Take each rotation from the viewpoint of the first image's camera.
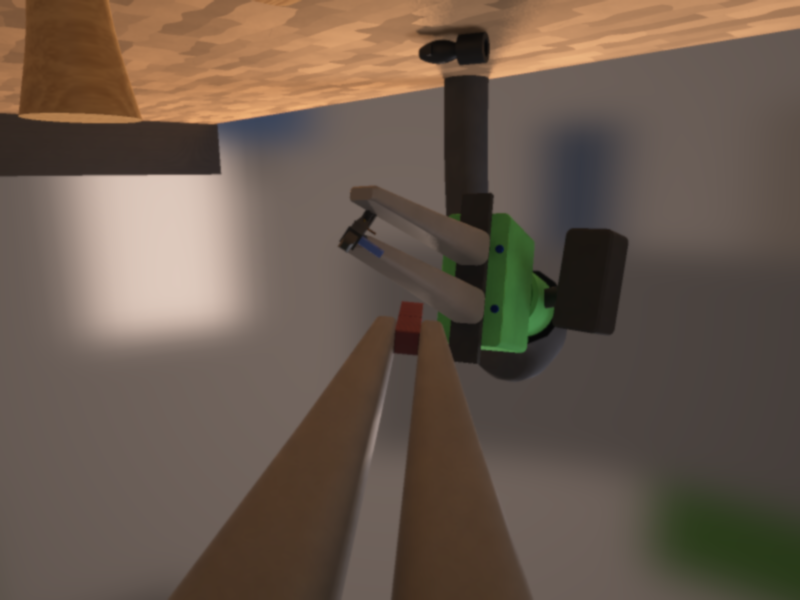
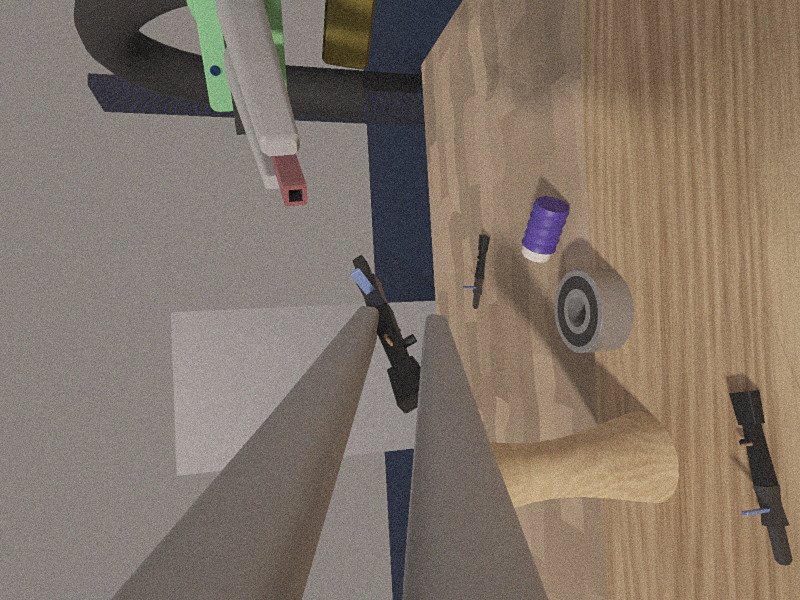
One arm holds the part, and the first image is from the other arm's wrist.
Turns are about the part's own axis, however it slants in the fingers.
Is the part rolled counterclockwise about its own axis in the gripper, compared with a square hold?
No
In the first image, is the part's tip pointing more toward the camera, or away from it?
Toward
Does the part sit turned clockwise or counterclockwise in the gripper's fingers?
Clockwise
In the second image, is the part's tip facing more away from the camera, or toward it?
Away
